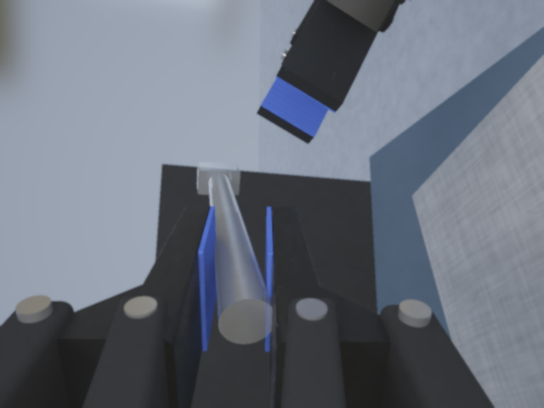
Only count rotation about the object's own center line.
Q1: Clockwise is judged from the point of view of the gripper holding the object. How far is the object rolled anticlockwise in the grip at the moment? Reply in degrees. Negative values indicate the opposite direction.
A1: -4.1
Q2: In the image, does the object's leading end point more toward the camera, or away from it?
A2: Away
